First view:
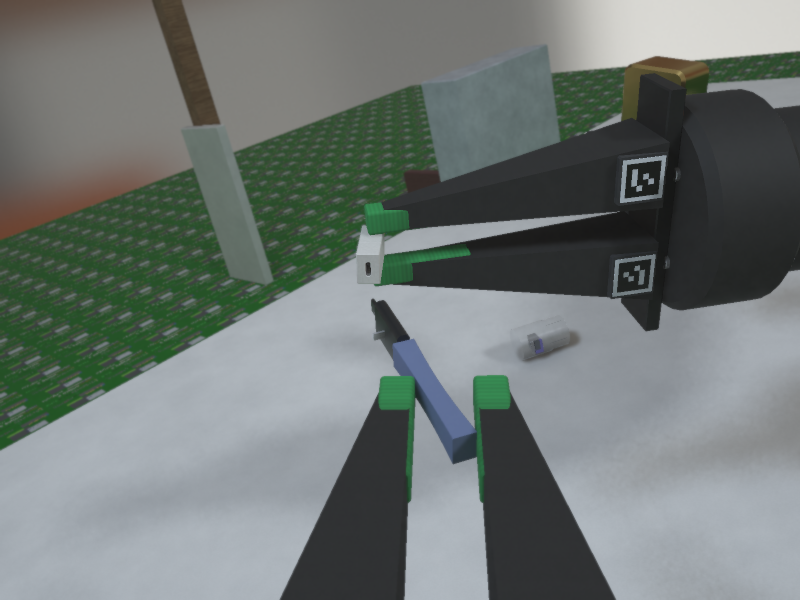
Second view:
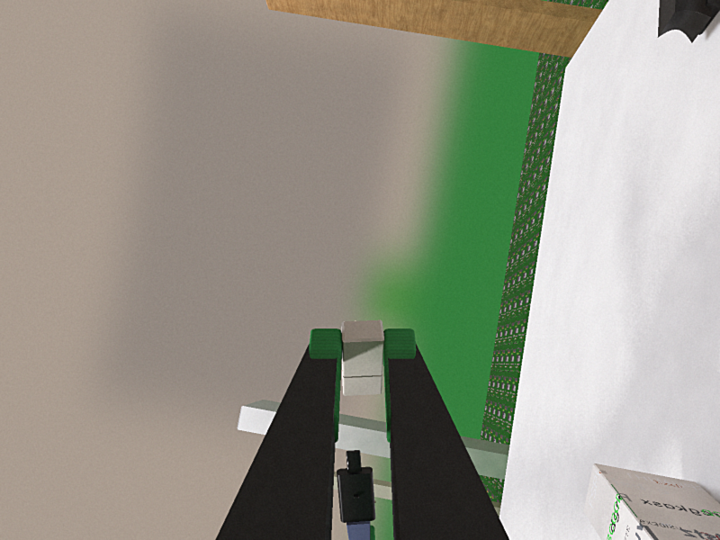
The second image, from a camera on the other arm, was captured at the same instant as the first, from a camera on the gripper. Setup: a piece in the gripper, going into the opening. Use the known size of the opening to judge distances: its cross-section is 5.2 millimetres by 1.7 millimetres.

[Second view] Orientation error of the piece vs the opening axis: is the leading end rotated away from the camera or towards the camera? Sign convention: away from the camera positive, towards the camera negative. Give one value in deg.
+23
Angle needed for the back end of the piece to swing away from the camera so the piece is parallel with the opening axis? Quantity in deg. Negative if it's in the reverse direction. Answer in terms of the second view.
+23
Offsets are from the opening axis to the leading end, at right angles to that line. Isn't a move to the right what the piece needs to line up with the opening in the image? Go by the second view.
Yes
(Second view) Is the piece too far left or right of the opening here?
left
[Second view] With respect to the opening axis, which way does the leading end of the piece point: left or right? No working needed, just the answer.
left
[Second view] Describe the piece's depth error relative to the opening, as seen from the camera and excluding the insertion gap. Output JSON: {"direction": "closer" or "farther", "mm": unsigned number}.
{"direction": "closer", "mm": 4.0}
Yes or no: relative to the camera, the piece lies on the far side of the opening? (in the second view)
No
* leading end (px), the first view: (372, 304)
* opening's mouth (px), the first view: (368, 269)
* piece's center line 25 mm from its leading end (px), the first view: (402, 351)
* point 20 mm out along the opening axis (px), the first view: (362, 298)
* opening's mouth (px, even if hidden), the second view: (361, 385)
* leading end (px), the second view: (353, 451)
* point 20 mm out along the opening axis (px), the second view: (360, 425)
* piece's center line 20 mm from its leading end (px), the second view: (357, 503)
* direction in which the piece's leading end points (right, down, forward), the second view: [-0.06, -0.95, -0.32]
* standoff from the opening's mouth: 28.4 mm
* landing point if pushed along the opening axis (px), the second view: (353, 395)
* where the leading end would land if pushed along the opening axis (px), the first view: (379, 262)
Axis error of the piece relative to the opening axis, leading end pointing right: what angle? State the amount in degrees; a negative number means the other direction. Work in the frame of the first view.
-23
